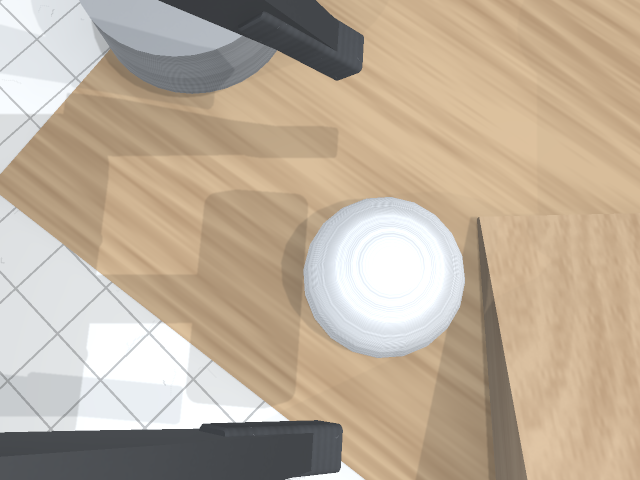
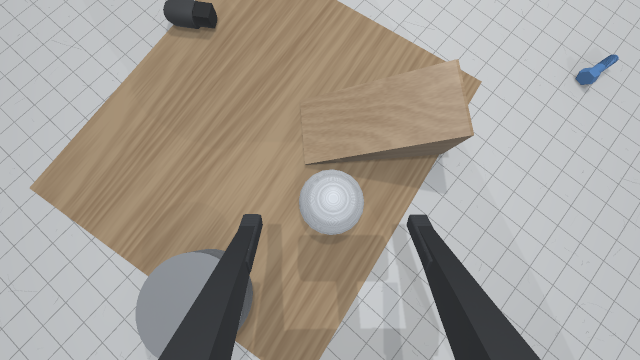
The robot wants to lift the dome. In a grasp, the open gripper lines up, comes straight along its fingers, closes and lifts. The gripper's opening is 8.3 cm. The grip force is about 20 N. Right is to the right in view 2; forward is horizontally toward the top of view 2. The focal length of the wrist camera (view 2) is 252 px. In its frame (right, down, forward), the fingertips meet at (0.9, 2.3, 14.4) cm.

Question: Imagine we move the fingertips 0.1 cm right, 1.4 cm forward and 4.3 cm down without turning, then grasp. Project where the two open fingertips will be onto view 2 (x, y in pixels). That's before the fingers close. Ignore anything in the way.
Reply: (276, 202) and (386, 202)

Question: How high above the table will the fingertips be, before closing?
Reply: 0.8 cm

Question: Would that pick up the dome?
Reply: Yes
